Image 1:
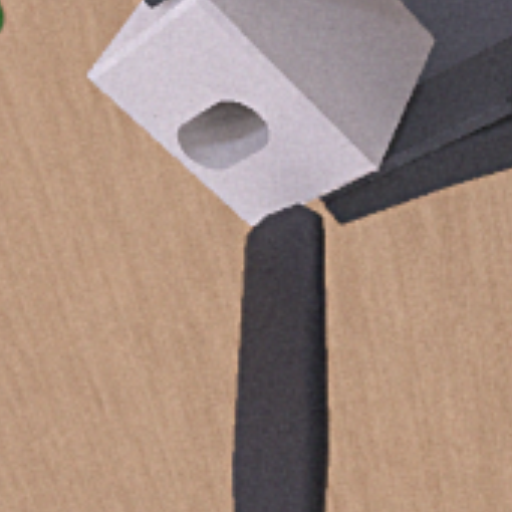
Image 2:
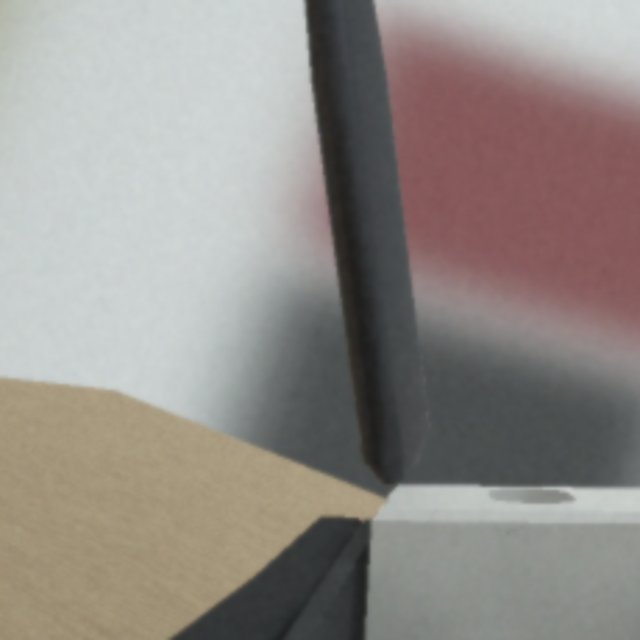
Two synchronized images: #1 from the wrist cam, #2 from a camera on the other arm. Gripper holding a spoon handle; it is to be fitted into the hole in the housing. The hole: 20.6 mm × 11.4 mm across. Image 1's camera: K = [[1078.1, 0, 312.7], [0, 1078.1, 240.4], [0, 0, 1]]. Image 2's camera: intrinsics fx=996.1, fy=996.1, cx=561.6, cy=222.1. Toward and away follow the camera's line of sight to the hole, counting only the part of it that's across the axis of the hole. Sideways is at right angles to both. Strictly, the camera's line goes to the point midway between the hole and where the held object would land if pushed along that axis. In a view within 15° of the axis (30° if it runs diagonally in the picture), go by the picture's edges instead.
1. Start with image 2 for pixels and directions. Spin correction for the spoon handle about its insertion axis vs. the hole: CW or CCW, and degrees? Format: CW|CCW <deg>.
CCW 18
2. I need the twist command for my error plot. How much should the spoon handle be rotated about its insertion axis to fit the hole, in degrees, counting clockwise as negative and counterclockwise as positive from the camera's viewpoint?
18°
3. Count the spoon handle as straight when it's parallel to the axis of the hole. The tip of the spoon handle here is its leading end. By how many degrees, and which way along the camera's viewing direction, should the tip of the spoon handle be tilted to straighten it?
20° toward the camera
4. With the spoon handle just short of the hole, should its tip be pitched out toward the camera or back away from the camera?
Out toward the camera
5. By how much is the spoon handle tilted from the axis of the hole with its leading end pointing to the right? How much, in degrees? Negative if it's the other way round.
8
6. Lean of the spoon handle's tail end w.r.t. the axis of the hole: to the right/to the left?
left
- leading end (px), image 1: [284, 216]
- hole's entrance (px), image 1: [222, 136]
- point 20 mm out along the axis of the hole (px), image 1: [174, 218]
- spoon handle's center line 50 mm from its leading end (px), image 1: [280, 442]
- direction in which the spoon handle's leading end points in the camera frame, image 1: [-0.01, -0.66, 0.75]
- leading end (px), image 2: [400, 469]
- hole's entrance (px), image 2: [530, 495]
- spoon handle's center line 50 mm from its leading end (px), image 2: [353, 100]
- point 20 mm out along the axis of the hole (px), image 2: [534, 347]
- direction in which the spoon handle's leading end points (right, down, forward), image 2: [0.09, 0.98, 0.18]
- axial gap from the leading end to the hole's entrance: 3.1 mm
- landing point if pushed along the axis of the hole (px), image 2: [399, 493]
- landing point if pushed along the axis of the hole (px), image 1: [290, 204]
